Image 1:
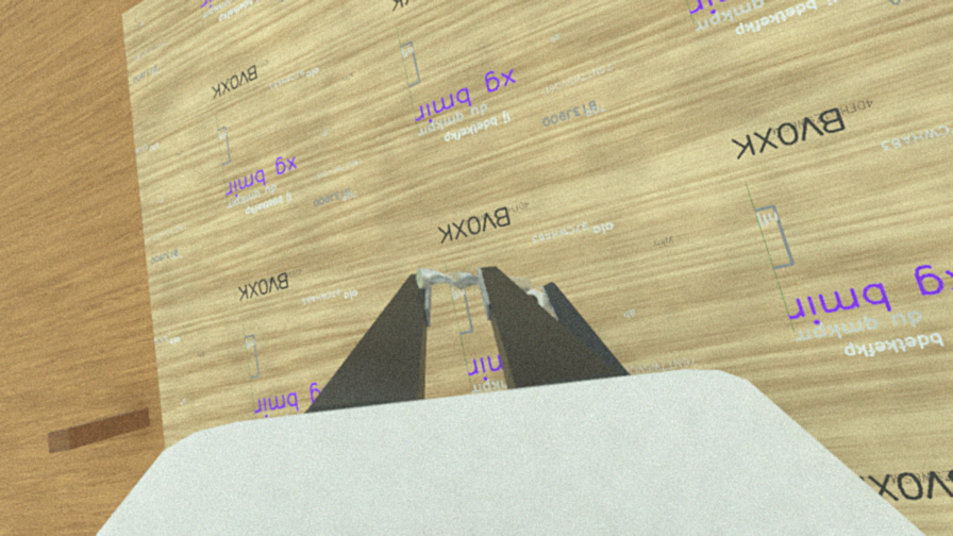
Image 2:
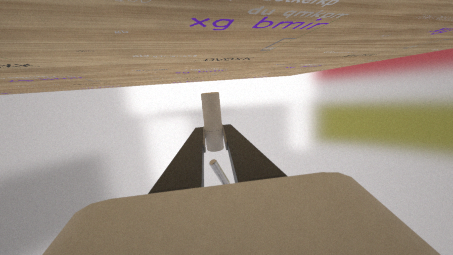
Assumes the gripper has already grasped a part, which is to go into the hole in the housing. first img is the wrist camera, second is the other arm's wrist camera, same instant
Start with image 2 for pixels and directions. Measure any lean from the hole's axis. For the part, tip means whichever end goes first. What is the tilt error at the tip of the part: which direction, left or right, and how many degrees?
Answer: Left, 22°
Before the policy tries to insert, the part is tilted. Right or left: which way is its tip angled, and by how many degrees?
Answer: Left, 22 degrees
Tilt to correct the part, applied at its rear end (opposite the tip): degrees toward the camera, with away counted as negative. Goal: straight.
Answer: 8°
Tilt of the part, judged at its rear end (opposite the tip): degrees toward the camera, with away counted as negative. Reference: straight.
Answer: -8°
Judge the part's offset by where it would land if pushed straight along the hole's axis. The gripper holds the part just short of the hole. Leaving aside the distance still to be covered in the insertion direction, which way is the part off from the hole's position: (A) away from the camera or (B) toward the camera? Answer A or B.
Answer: A
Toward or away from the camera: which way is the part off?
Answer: Away from the camera
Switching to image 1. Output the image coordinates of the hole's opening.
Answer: (530, 302)
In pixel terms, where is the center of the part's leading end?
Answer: (525, 285)
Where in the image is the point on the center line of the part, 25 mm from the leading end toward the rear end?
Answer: (493, 283)
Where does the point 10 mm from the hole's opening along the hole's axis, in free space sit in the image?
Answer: (526, 301)
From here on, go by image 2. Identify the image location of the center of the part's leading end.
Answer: (212, 161)
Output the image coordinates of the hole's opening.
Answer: (215, 148)
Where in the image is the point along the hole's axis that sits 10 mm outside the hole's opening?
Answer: (216, 159)
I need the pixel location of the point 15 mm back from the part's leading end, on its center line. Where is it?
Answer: (219, 173)
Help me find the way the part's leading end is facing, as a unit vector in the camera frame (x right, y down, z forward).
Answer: [-0.43, -0.81, -0.40]
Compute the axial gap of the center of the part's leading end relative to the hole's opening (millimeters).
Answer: 15.1
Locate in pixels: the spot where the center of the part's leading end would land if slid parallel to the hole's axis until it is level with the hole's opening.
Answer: (210, 146)
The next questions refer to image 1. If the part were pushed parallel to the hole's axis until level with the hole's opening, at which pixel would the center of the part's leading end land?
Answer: (531, 287)
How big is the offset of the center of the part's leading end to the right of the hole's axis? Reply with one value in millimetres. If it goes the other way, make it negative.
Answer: +0.8
